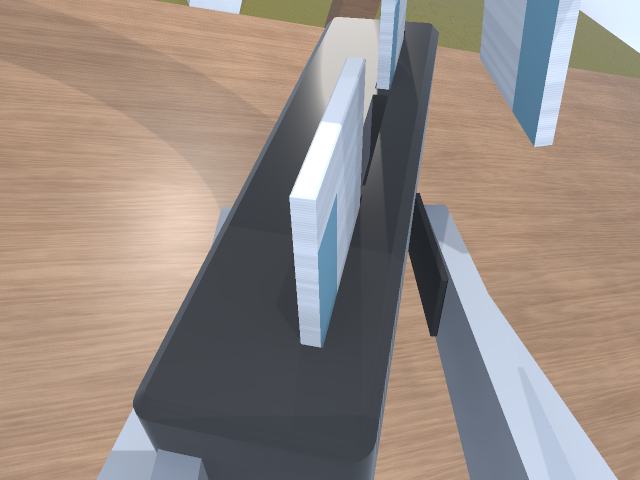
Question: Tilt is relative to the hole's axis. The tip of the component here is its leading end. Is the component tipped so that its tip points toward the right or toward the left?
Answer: Its tip points toward the right.
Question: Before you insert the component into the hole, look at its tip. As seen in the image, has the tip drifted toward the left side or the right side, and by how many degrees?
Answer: The right side, 6 degrees
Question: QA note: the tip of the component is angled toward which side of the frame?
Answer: Right
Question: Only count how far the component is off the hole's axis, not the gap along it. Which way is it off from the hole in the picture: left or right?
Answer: Right
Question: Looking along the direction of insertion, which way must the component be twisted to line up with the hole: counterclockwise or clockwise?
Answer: clockwise
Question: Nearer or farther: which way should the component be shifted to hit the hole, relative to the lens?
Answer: Farther
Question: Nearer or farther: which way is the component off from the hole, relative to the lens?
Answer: Nearer
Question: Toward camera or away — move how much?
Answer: 1 mm away from the camera.
